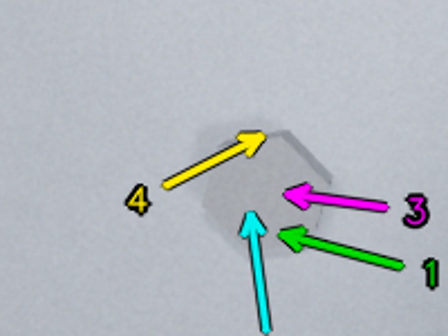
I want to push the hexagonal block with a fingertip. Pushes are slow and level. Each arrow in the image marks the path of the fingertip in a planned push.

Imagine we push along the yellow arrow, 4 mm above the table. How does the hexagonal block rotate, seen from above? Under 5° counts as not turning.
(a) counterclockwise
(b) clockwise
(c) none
b

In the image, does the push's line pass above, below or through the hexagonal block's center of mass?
Above it

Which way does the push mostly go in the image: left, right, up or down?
right
